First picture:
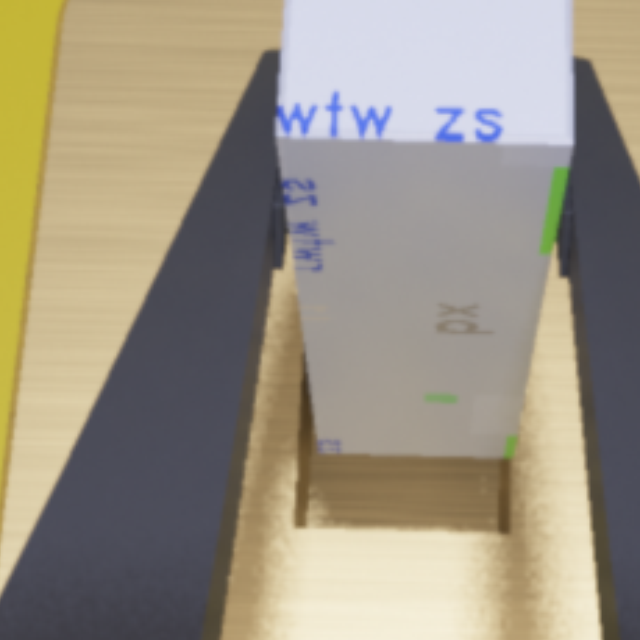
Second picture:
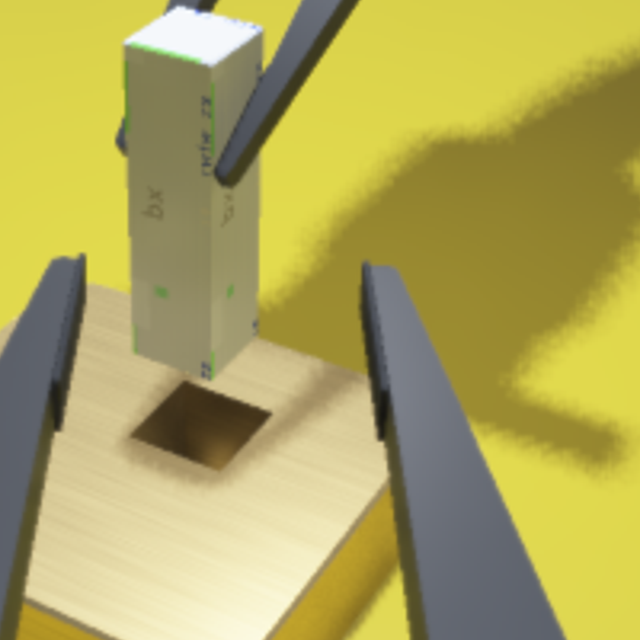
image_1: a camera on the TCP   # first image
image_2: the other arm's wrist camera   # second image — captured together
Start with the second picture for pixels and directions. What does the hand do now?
It's lined up and straight, so push it straight in.
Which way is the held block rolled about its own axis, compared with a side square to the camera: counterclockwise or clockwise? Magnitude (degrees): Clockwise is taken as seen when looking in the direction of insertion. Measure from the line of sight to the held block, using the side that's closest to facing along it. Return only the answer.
Clockwise, 32 degrees
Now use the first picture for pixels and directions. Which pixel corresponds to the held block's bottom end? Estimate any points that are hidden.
(418, 364)
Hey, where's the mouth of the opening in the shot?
(404, 426)
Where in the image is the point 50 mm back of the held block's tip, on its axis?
(424, 133)
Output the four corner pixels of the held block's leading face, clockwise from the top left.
(332, 278), (509, 283), (508, 454), (324, 449)
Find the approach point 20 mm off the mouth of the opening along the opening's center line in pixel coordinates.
(405, 363)
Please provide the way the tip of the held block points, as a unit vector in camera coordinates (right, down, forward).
[-0.01, 0.42, 0.91]
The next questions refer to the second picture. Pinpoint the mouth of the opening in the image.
(201, 424)
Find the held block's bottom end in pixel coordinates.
(195, 346)
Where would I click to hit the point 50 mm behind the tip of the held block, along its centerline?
(194, 123)
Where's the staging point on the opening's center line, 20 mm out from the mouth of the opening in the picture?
(201, 346)
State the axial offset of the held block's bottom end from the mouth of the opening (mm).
20 mm
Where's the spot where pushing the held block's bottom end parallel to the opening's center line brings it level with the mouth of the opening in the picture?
(196, 422)
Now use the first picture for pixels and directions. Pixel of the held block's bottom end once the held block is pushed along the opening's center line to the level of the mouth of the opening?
(416, 426)
